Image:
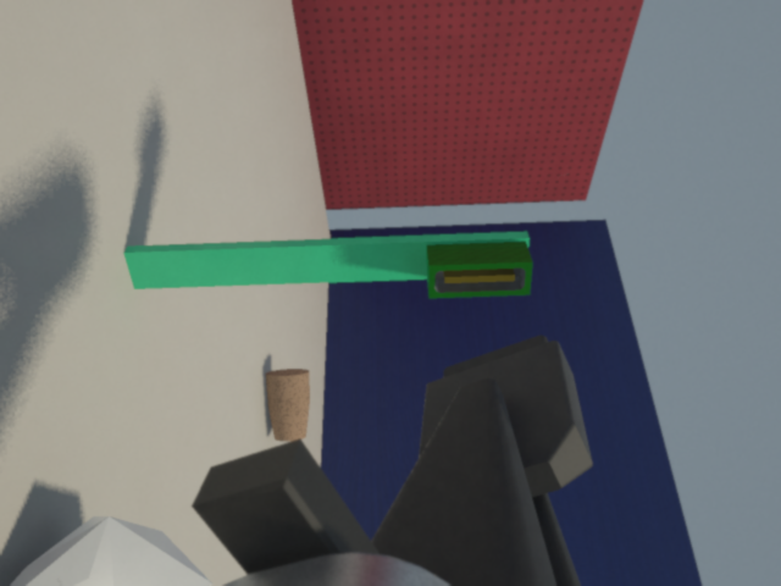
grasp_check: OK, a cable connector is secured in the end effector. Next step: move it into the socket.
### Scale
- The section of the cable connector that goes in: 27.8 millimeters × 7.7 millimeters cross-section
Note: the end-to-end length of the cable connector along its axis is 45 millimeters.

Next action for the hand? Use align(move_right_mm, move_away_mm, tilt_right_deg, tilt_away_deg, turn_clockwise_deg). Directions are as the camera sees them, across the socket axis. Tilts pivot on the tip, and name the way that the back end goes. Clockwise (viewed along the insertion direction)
align(-0.1, 6.1, 5, 8, 25)

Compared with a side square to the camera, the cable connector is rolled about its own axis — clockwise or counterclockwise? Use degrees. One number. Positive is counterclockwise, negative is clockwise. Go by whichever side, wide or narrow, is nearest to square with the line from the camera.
20

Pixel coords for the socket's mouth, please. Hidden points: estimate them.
(480, 280)

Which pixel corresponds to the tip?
(497, 362)

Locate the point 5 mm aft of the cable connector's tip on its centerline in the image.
(498, 374)

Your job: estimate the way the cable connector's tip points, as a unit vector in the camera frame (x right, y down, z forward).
[0.11, -0.46, 0.88]

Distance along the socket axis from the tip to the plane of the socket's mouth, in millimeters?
47.6 mm

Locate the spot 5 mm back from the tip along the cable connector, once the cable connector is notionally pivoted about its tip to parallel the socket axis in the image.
(500, 375)

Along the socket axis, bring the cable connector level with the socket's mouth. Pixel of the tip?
(477, 264)
